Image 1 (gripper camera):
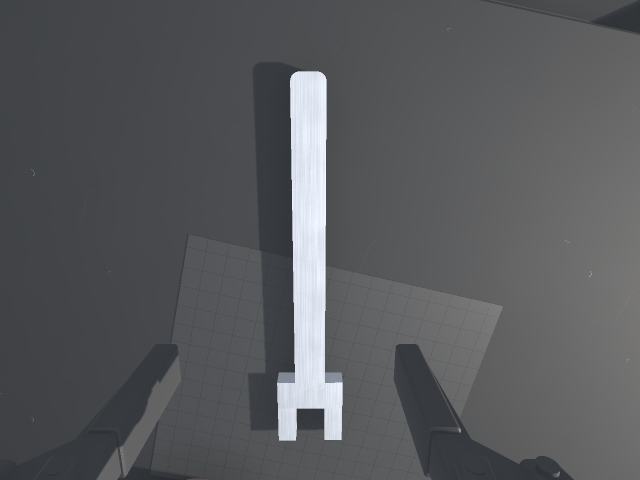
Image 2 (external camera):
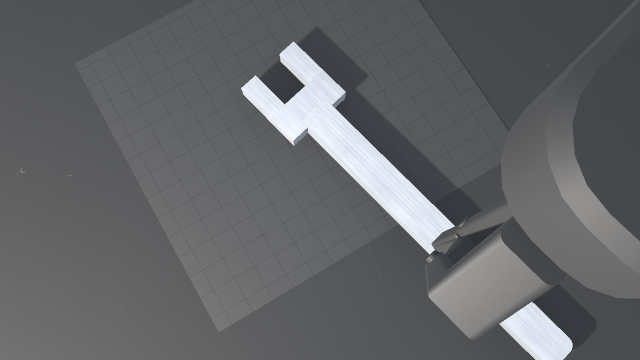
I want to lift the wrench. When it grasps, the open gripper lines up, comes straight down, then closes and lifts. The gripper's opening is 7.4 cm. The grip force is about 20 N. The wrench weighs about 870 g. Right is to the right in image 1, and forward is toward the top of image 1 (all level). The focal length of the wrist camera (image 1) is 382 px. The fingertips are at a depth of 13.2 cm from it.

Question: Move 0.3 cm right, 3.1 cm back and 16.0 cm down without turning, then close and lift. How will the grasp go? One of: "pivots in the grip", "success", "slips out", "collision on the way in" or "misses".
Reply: success

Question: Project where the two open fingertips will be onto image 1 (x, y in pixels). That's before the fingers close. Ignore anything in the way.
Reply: (259, 282) and (355, 282)

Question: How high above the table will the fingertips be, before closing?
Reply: 0.7 cm

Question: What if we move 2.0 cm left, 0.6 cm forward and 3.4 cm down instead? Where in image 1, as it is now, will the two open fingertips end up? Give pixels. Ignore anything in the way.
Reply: (158, 305) and (332, 306)

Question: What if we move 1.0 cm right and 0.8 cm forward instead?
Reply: (207, 342) and (424, 343)
